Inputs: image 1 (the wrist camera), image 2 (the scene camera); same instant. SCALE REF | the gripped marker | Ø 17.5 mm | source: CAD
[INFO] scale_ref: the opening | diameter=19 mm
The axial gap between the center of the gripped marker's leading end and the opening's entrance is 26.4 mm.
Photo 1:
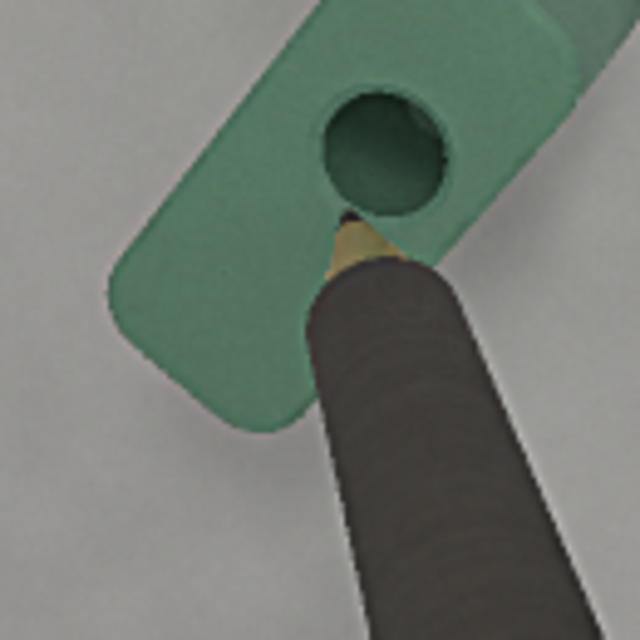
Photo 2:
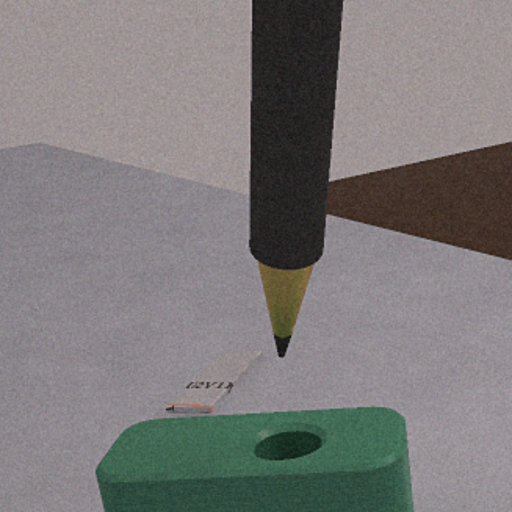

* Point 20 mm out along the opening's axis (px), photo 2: (277, 374)
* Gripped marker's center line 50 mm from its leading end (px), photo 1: (404, 389)
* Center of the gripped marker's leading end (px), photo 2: (281, 355)
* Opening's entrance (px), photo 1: (380, 158)

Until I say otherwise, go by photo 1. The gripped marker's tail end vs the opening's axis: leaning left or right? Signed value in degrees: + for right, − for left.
+24

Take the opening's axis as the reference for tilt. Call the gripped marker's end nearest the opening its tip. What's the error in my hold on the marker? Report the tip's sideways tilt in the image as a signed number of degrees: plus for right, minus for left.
-24°
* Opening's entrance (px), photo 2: (287, 440)
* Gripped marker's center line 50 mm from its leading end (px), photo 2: (288, 194)

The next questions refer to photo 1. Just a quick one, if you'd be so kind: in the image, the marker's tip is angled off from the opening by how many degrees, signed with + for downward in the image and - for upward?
-4°
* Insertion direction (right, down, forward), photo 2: [0.10, 0.93, 0.35]
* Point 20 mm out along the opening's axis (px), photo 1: (337, 198)
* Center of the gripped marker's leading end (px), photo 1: (348, 214)
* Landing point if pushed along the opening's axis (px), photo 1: (404, 159)

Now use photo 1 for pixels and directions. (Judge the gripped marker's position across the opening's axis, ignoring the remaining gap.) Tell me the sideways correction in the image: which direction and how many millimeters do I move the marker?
Left, 4 mm

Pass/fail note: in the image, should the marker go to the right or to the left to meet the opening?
To the left
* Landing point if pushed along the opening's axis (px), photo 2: (294, 445)

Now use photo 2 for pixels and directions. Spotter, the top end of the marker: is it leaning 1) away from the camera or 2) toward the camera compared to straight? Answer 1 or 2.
2

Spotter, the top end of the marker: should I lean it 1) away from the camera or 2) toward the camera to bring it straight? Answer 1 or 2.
1
